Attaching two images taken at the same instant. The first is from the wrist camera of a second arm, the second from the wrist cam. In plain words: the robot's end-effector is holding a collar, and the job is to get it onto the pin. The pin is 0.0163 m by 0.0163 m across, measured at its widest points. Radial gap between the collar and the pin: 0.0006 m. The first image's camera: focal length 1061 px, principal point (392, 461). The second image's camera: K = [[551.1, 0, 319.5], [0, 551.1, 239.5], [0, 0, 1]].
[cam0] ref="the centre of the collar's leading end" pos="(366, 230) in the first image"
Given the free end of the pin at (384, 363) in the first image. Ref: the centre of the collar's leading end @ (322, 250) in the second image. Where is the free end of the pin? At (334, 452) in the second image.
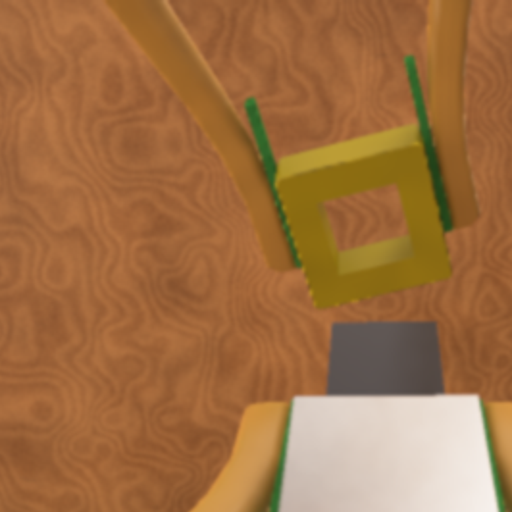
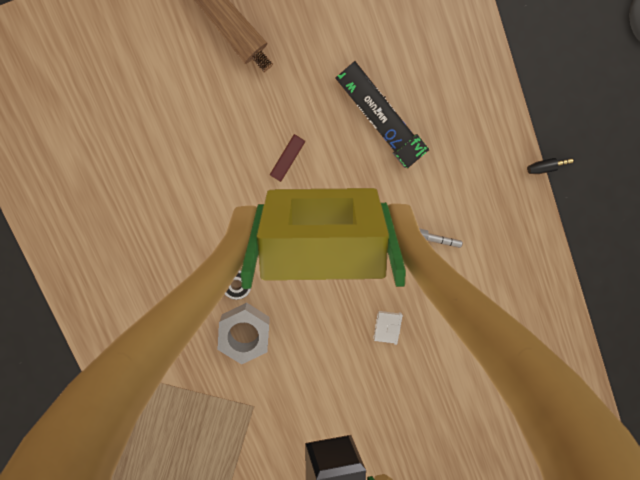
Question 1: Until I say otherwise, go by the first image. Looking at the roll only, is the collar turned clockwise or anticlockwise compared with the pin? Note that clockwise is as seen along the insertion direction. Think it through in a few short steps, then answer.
Across its leading end, its midline runs from (295, 248) to (438, 212)
Matched to the pin, that would run from (292, 231) to (440, 229)
So it's rolled about 14° clockwise
Final answer: Clockwise

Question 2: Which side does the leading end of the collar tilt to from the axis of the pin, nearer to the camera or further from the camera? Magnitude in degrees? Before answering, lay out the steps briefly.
Leading end at (366, 230)
10 mm back along its center line: (365, 212)
If it were straight, that would be at (367, 215)
The difference has a component of 2.9 px nearer to the camera
At about 4.28 px/mm, that's 2.9 / 4.28 = 0.7 mm
Its tail end leans asin(0.7 / 10) = 4° that way, so its leading end points further from the camera
Final answer: Further, 4°

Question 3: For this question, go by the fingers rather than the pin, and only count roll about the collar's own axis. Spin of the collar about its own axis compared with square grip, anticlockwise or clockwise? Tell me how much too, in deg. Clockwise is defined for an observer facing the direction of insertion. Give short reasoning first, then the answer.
Across its leading end, its midline runs from (295, 248) to (438, 212)
Square in the fingers, that would run from (295, 248) to (438, 212)
So it's rolled about 0°
Final answer: 0°

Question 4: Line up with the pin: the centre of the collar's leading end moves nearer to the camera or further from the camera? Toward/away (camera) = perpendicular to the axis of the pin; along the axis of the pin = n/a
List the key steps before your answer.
The first image: leading end at (366, 230), pin at (384, 363)
The second image: leading end at (322, 250), pin at (334, 452)
Let g be the gap along the axis, d the offset away from the first image's camera, and s the offset to the right in the first image
s ≈ -3.3 mm
In the first image it looks 29.1 mm out along the axis: 0.46 g - 0.89 d - 0.02 s = 29.1
In the second image it looks 52.7 mm out along the axis: 0.72 g + 0.66 d + 0.2 s = 52.7
Solving: g = 70.6 mm, d = 3.9 mm
Final answer: Nearer
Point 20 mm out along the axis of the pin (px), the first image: (383, 312)
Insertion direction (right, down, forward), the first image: [0.01, 0.54, -0.84]
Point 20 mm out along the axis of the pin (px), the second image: (335, 402)
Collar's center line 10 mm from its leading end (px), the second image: (322, 217)
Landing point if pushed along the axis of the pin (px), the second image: (322, 446)
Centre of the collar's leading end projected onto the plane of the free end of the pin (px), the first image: (364, 383)

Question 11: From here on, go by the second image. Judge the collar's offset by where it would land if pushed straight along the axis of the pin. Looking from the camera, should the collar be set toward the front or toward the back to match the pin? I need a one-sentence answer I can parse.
It should be set toward the front.
